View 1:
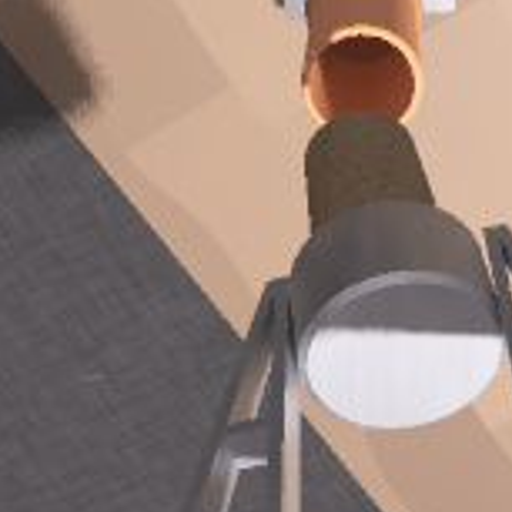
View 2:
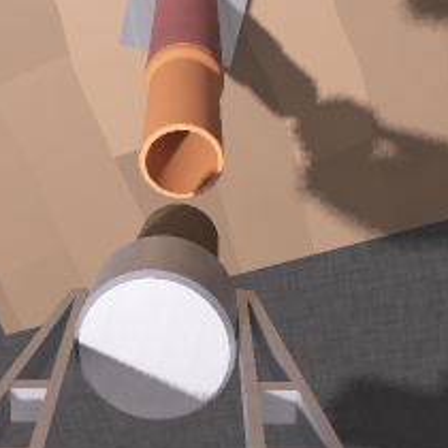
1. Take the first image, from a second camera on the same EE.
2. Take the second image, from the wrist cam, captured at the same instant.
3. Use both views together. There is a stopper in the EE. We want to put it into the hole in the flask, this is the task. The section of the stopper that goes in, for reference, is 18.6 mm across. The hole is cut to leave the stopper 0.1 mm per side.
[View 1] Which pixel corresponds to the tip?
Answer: (360, 158)
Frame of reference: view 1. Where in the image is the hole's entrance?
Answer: (361, 85)
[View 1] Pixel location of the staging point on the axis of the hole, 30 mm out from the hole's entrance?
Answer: (360, 149)
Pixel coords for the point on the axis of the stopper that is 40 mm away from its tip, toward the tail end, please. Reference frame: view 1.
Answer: (399, 335)
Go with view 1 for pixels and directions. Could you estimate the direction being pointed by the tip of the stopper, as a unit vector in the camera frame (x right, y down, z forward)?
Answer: [-0.10, -0.61, 0.79]
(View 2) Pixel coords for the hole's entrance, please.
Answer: (181, 162)
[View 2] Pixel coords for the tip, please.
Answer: (179, 241)
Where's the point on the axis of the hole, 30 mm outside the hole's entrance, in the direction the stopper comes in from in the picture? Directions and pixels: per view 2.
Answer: (179, 230)
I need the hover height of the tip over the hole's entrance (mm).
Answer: 34.0 mm
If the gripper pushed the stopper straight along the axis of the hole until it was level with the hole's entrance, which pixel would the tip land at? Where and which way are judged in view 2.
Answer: (181, 162)
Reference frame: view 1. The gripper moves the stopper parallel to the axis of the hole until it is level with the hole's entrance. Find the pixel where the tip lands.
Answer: (361, 85)
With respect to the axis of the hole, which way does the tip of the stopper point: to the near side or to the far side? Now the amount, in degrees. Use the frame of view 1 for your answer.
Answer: Near side, 11 degrees
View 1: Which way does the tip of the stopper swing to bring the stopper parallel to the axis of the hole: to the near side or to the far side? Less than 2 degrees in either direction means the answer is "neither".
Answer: Far side
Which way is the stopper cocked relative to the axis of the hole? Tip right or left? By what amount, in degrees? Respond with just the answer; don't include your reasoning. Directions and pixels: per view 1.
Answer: Left, 8 degrees
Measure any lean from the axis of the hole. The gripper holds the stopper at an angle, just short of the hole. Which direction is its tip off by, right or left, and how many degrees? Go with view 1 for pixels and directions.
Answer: Left, 8 degrees
